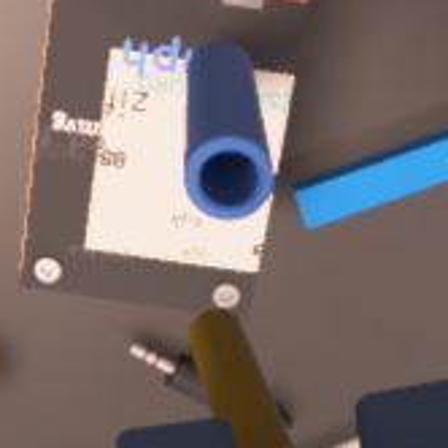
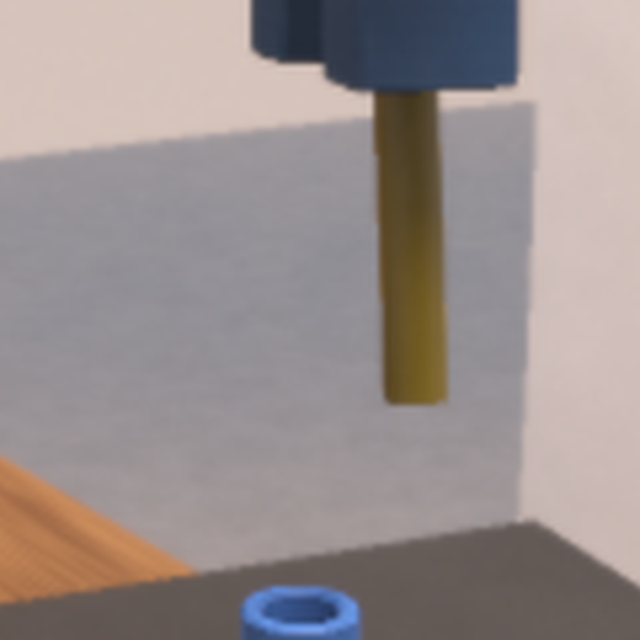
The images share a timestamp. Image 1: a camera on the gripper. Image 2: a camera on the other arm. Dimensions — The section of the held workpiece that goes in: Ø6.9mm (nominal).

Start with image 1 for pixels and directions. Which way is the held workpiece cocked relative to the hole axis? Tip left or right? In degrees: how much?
Left, 8.9°

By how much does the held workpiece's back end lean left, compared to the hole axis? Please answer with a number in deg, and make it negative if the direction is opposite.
-8.9

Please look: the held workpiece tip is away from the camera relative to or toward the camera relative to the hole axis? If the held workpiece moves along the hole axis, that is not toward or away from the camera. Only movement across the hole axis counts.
Away

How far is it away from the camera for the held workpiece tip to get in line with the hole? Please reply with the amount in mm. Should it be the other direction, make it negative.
-11.1

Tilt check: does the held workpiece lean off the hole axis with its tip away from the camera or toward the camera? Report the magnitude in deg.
Away, 0.5°
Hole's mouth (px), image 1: (229, 179)
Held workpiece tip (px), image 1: (215, 333)
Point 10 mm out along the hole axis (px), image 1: (231, 207)
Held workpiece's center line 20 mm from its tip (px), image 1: (248, 421)
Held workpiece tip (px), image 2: (415, 400)
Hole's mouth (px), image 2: (300, 607)
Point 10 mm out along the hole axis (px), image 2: (302, 520)
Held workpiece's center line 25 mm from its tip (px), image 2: (408, 157)
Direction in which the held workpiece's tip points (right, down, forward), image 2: [0.05, 0.98, 0.17]
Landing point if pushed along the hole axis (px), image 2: (407, 609)
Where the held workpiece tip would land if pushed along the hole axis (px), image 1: (212, 253)

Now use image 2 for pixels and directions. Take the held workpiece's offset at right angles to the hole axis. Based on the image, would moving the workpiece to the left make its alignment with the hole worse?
No

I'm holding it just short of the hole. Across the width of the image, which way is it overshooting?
To the right.

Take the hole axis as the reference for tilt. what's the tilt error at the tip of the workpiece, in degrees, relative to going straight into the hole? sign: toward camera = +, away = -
+8.4°

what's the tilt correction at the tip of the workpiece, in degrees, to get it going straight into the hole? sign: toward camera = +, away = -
-8.4°
